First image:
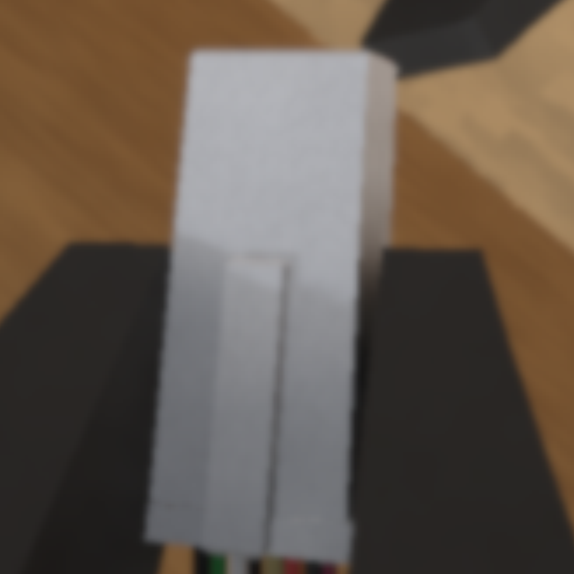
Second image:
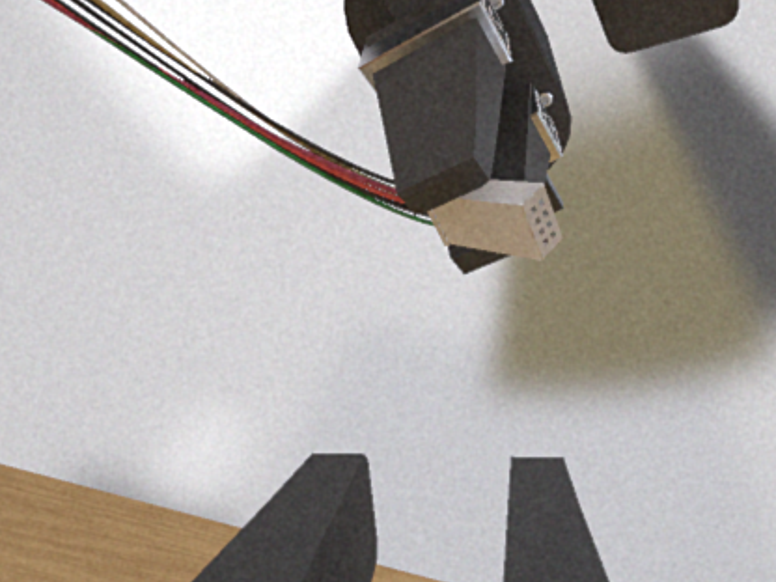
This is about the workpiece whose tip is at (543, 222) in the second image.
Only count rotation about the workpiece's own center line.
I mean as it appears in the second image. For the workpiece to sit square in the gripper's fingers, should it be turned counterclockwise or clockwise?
counterclockwise
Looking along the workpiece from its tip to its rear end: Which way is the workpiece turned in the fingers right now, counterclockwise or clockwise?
clockwise
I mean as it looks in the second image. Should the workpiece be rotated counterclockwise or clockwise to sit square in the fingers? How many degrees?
counterclockwise, 12.9 deg
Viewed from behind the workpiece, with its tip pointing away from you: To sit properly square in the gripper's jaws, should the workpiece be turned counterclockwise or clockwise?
clockwise
